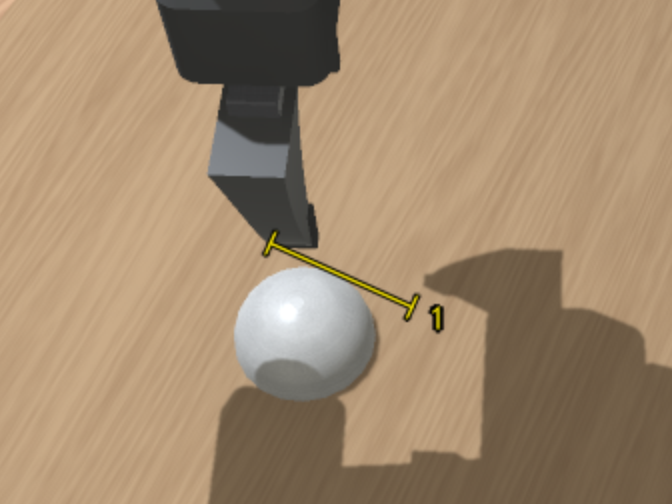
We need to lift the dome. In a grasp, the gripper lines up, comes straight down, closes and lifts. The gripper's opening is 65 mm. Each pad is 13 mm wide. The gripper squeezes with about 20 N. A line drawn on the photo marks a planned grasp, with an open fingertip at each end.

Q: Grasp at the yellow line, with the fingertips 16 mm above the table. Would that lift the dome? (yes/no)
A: no
